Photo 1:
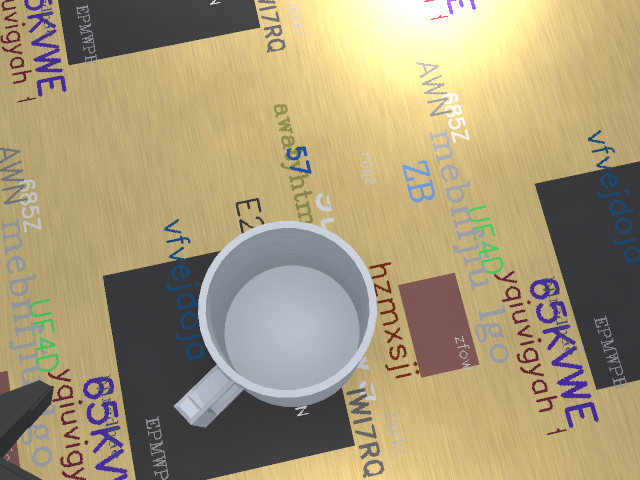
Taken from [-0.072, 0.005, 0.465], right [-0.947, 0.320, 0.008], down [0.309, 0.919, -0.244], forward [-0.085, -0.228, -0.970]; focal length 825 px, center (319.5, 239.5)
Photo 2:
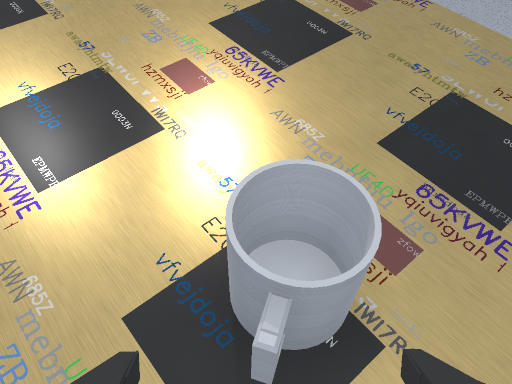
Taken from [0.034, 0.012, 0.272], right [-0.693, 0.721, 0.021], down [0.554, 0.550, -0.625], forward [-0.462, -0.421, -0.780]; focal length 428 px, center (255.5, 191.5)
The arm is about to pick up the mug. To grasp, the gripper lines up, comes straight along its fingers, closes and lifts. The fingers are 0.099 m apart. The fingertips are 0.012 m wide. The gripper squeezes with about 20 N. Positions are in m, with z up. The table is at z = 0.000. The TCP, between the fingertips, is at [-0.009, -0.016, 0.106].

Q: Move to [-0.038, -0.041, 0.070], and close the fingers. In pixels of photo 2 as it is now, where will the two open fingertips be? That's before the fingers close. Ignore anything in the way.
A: [172, 306] and [369, 305]

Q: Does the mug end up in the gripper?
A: Yes

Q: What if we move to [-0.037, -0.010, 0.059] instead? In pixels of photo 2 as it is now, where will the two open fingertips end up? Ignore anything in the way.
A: [214, 360] and [416, 358]

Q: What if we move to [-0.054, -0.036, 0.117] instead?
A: [193, 244] and [425, 243]

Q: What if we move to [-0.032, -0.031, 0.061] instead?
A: [176, 335] and [374, 334]

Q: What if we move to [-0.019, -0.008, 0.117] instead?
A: [169, 350] and [444, 348]

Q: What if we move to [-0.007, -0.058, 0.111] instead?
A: [71, 289] and [314, 288]

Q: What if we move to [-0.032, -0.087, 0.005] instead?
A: [132, 308] and [284, 307]

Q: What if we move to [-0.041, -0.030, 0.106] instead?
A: [181, 283] and [413, 282]
